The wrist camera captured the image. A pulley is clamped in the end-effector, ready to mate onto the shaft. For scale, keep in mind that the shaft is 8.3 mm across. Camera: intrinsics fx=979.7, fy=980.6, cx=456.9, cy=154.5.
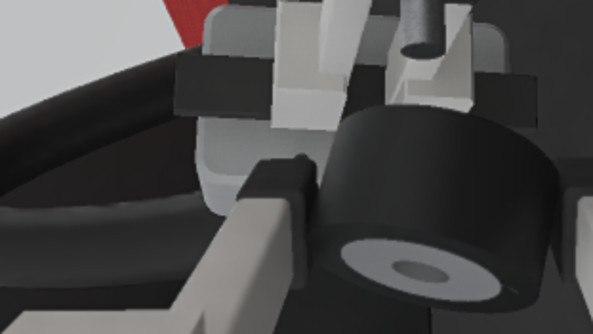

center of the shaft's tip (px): (423, 51)
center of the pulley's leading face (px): (448, 159)
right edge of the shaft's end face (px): (445, 51)
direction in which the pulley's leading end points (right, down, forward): [0.21, -0.89, 0.41]
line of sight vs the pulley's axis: 66 degrees
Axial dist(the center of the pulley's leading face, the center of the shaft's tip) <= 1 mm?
no
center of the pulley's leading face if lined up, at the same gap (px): (423, 161)
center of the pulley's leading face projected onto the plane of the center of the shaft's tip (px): (446, 48)
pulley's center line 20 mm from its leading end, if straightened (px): (449, 272)
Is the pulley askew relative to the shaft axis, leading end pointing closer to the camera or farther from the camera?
farther
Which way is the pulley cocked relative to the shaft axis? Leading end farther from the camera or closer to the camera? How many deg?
farther, 8 degrees
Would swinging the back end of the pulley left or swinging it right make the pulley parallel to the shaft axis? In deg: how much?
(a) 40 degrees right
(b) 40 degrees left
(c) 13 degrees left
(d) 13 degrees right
d
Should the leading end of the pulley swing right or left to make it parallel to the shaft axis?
left
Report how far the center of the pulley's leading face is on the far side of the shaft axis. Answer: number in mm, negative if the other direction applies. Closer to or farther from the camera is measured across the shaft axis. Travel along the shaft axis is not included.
-1.6
